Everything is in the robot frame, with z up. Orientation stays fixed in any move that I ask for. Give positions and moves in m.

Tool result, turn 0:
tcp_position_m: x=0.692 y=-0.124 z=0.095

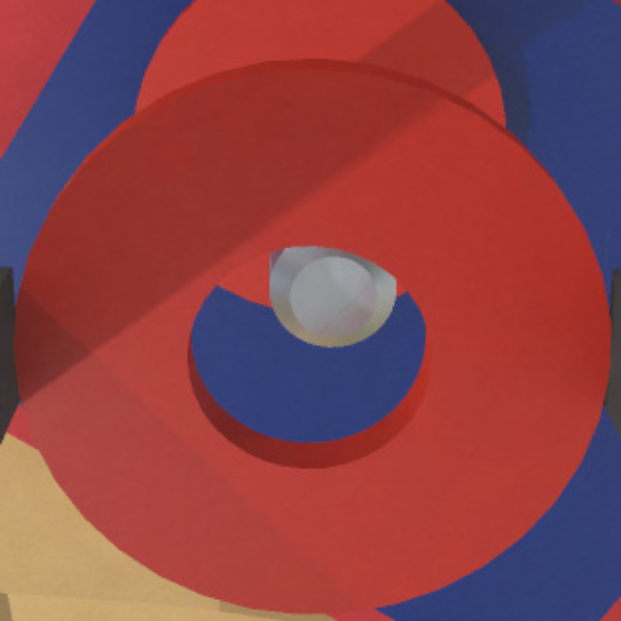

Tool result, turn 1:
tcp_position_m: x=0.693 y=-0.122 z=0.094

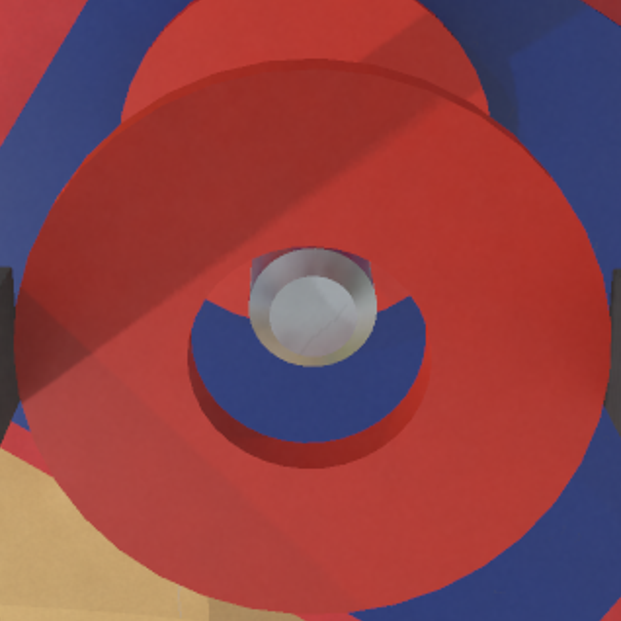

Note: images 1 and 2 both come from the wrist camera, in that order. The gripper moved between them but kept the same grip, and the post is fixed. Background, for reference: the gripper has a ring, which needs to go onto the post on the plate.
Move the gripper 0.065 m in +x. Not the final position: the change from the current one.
x=0.065 y=0.000 z=0.000

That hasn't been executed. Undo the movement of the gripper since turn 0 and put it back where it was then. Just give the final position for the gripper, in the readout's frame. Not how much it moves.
x=0.692 y=-0.124 z=0.095
